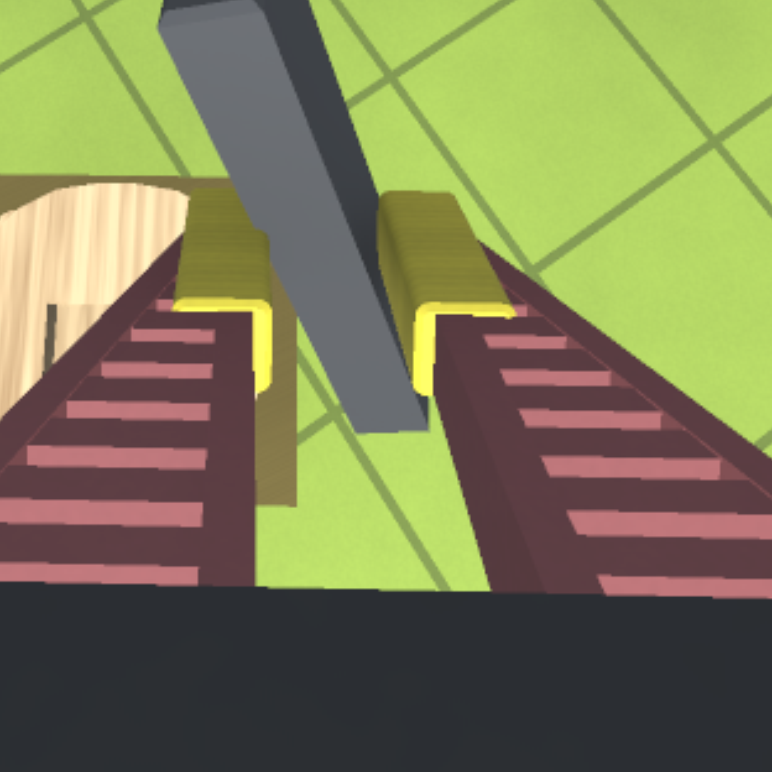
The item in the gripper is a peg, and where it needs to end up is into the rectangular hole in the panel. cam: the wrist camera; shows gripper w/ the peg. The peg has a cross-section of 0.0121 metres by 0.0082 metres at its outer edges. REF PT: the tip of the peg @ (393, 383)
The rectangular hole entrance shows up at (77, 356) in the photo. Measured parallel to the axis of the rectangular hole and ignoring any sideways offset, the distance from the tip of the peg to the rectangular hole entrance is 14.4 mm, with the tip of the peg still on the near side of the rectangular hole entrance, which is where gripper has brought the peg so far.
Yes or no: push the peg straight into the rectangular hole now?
No. Tilt the peg's tail end 16.1° right and 29.7° down in the image, pivoting on its tip. Move the peg 38.5 mm left and 2.6 mm up in the image. Then push it straight in.
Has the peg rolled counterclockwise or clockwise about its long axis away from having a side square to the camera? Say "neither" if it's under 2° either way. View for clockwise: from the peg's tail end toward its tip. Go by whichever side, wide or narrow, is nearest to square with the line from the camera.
Clockwise
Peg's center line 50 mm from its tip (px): (269, 85)
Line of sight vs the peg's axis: 29.9°
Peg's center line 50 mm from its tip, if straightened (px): (479, 412)
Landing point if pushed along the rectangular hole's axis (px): (379, 378)
